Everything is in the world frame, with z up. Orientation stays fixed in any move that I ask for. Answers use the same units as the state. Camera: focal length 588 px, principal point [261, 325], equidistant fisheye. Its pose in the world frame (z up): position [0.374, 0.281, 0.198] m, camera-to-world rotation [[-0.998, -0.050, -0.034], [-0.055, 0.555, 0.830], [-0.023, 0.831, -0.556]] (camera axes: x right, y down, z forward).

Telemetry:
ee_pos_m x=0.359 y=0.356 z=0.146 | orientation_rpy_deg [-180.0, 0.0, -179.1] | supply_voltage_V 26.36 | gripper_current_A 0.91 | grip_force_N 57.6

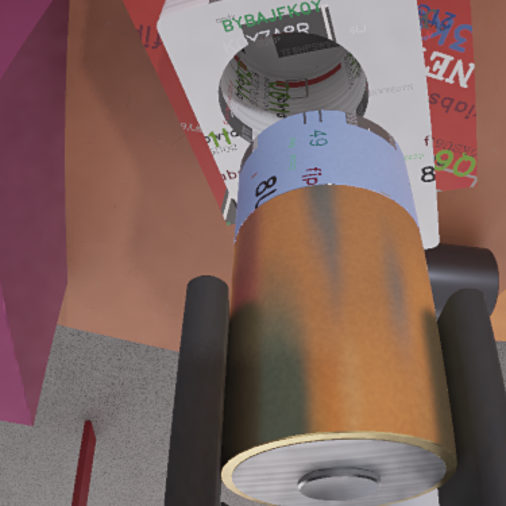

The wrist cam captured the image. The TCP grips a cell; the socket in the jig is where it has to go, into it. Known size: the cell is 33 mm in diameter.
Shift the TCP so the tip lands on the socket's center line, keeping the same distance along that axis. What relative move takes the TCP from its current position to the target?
x=0.005 y=0.000 z=0.000
